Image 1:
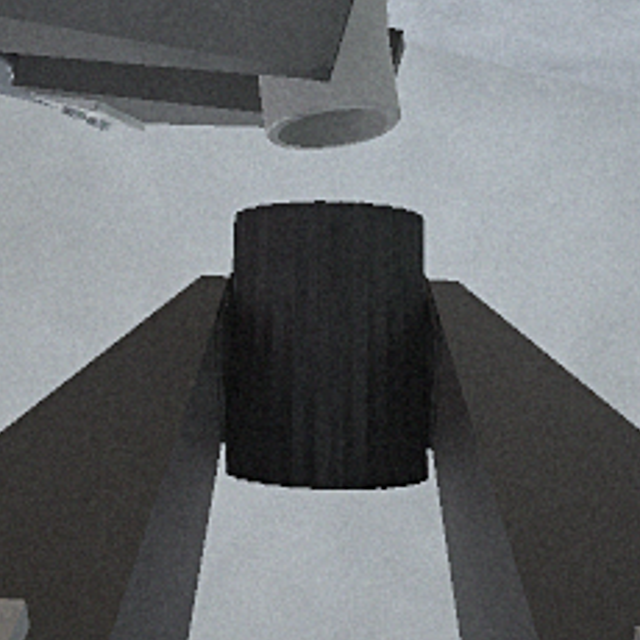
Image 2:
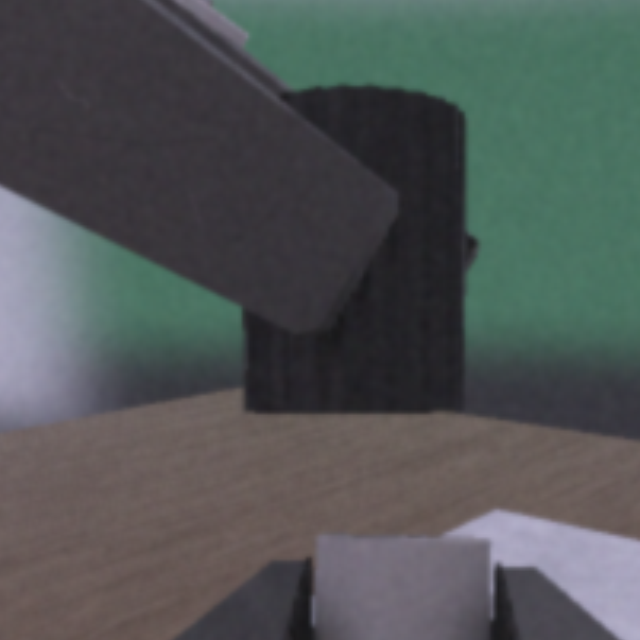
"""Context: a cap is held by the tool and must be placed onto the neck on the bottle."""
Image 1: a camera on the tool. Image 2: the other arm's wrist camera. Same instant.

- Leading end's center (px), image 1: (328, 219)
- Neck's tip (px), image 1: (333, 129)
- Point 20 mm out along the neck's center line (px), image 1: (354, 270)
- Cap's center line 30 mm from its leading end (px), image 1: (325, 463)
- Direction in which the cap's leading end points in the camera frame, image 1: [0.02, -0.98, 0.22]
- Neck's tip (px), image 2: (403, 536)
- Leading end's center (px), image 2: (354, 411)
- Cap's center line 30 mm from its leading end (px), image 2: (353, 133)
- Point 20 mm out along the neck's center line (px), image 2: (407, 356)
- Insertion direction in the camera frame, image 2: [-0.02, 1.00, -0.07]
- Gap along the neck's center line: 14 mm
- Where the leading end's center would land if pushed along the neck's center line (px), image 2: (351, 535)
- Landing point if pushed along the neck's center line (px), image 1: (315, 119)
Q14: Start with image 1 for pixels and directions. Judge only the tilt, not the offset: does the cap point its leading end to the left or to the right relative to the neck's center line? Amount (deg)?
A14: Right, 8.5 degrees
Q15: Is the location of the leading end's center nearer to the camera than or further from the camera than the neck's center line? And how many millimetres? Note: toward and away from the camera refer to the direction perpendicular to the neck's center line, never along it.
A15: Nearer, 5 mm
